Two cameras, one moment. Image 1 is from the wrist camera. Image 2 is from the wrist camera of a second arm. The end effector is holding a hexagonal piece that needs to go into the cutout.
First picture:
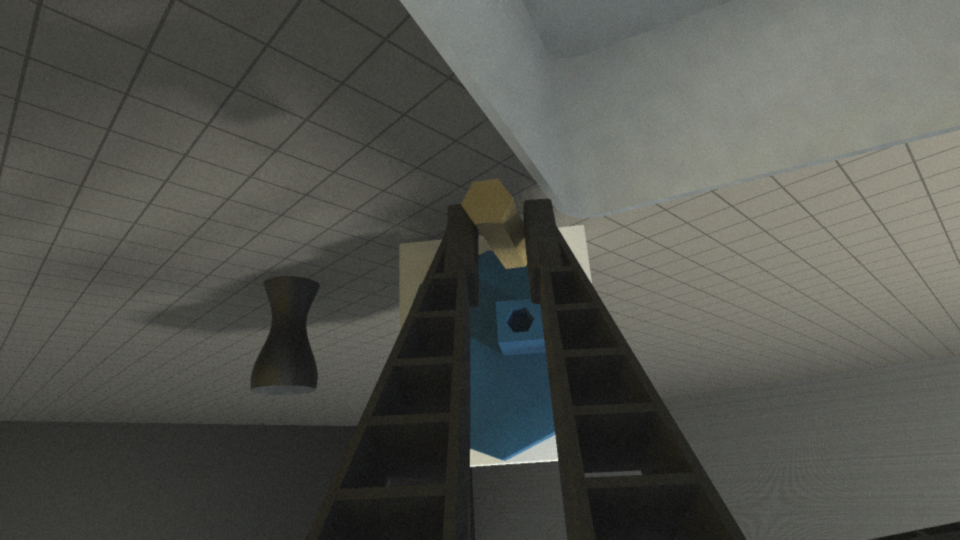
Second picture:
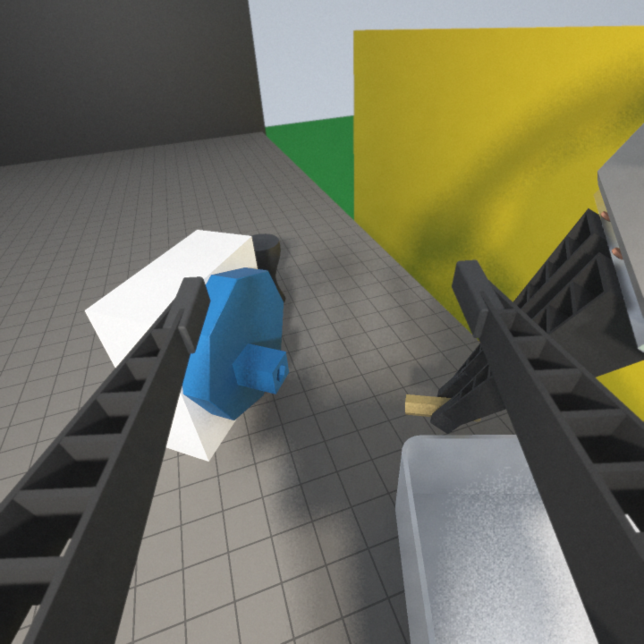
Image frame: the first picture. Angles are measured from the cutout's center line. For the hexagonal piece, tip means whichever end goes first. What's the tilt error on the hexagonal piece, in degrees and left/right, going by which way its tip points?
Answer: 6° right
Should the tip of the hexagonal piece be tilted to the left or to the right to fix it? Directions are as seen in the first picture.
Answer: The tip should be tilted to the left.
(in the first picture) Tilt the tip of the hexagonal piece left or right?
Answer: Left
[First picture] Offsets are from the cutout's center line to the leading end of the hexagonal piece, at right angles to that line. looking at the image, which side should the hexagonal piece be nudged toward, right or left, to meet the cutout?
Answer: left
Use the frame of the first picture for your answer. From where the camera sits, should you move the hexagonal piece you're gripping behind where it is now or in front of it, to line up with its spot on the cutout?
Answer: Behind
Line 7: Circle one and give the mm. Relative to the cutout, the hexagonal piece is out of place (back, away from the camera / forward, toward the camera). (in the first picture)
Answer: Forward, toward the camera, 1.4 mm
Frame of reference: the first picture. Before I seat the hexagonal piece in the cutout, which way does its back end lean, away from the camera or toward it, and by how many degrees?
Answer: Toward the camera, by 5 degrees.
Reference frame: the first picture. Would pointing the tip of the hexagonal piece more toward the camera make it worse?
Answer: No
